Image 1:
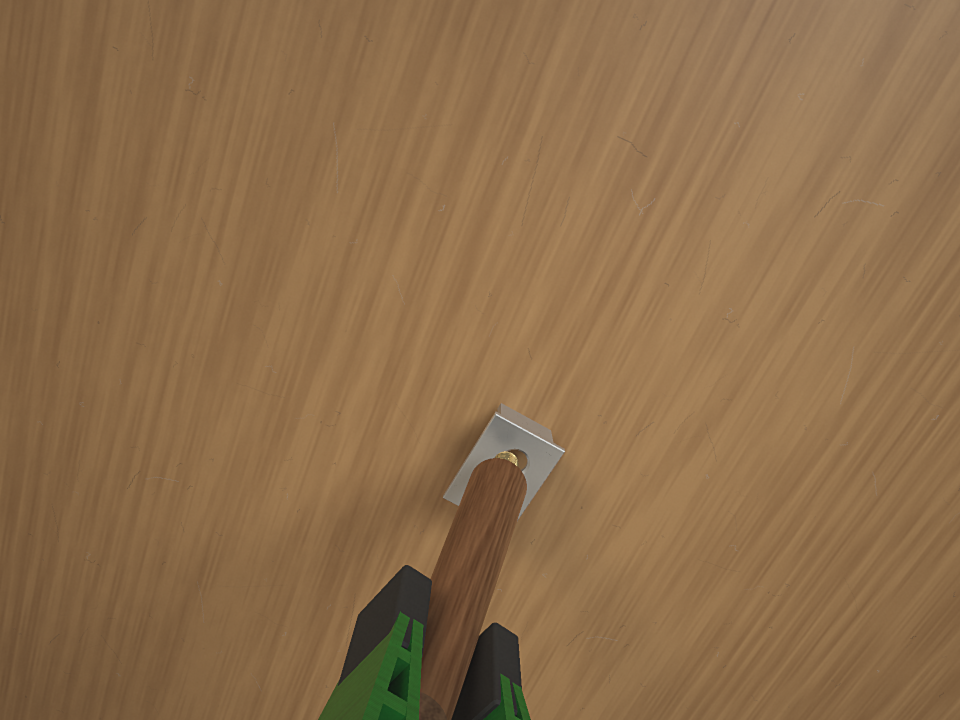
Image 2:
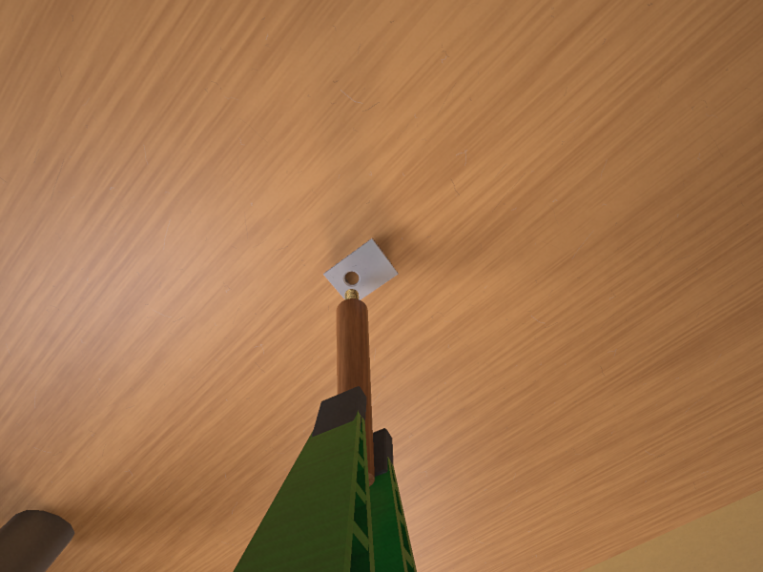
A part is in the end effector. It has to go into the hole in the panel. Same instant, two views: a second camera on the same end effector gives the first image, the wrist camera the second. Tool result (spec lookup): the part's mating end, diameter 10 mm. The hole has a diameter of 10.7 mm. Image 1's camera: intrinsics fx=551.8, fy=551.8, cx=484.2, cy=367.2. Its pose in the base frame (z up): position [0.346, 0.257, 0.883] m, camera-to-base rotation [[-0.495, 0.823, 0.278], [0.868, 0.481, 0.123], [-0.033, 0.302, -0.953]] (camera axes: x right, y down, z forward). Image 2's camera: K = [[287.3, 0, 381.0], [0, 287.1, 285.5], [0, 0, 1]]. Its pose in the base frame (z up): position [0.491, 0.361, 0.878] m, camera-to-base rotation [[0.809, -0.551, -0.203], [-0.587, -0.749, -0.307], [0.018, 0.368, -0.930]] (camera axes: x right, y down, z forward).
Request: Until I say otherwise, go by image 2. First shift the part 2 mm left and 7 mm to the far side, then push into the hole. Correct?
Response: Not yet. That move goes the wrong way. Swing the part's rear end 6.7° left and 7.2° to the near side, pivoting on its tip. Shift the part 2 mm left and 7 mm to the near side. Then slide it straight in.
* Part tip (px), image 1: (506,463)
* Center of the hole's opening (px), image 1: (514,462)
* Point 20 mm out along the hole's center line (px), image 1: (515,487)
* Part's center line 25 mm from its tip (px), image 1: (496,490)
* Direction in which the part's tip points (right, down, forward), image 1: [0.17, -0.20, 0.96]
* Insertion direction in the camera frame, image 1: [0.03, -0.30, 0.95]
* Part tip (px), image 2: (351,294)
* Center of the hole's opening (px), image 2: (351,278)
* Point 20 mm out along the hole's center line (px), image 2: (349,289)
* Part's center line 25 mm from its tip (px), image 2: (352,315)
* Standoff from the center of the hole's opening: 12 mm
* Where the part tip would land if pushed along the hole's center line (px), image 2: (353,287)
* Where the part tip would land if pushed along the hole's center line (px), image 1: (505,448)
